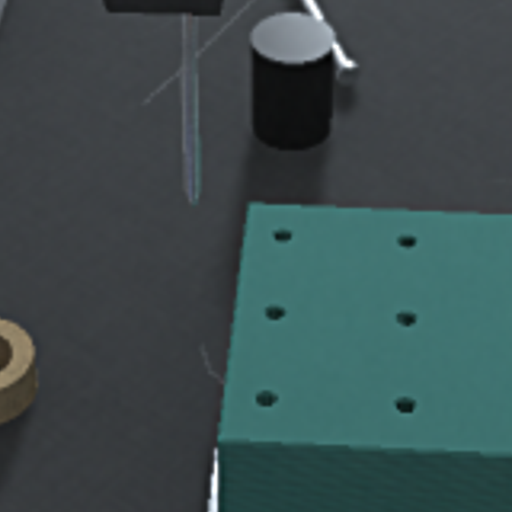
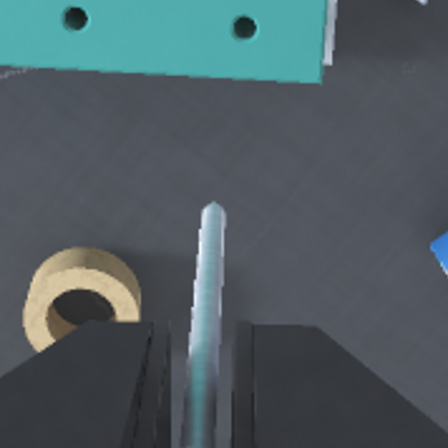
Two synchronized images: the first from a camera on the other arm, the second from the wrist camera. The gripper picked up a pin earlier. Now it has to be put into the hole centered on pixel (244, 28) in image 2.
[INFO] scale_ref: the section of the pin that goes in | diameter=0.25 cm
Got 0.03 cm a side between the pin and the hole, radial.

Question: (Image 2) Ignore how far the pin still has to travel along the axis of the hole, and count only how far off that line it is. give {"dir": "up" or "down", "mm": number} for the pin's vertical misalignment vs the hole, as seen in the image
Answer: {"dir": "down", "mm": 11.4}
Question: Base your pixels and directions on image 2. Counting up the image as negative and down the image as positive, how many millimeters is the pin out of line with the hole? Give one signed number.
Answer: +11.4 mm
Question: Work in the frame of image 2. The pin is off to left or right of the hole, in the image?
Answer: Left
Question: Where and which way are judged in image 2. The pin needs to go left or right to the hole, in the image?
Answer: Right
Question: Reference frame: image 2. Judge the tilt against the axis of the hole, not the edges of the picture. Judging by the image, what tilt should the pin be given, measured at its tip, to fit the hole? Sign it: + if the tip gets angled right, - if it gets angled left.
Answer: 3°
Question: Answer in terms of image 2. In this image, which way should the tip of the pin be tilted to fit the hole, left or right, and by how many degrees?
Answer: Right, 3 degrees
